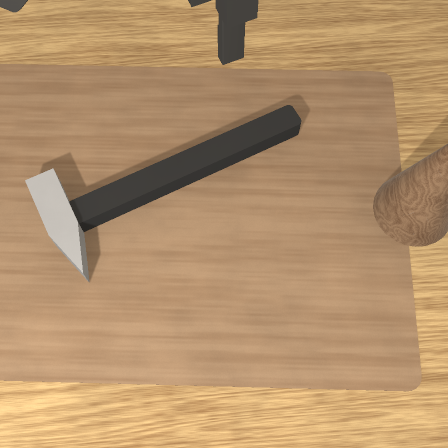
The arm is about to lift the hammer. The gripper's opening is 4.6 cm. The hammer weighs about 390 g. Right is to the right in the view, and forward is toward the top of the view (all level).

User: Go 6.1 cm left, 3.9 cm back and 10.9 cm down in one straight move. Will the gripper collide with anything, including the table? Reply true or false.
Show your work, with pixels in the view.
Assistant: Path of the gripper's tip: (215, 28) to (141, 157)
Height above the table: 13.3 cm to 2.4 cm
Nothing is in the way.
Answer: false
